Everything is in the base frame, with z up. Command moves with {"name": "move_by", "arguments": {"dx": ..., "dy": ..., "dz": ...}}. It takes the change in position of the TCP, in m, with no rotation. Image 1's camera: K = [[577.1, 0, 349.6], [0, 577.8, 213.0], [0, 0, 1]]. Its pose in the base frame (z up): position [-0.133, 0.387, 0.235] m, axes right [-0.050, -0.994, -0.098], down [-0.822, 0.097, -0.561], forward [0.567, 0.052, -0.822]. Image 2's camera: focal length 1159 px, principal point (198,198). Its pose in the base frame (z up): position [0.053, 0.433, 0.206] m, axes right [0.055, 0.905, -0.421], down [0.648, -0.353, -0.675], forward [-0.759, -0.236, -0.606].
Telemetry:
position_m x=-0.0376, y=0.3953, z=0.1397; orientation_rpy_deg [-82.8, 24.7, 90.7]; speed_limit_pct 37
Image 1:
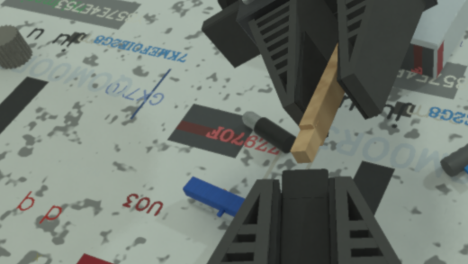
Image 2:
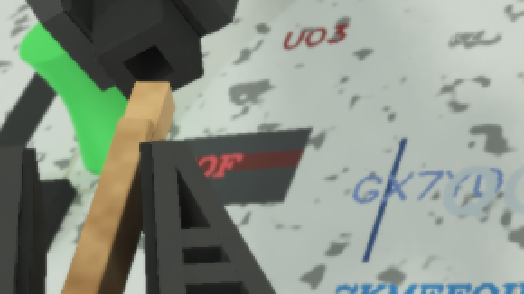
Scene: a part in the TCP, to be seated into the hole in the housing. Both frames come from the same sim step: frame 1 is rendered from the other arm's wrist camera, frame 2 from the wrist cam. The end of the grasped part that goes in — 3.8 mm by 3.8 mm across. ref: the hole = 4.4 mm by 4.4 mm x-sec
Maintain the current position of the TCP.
{"name": "move_by", "arguments": {"dx": 0.0000, "dy": 0.0000, "dz": 0.0000}}
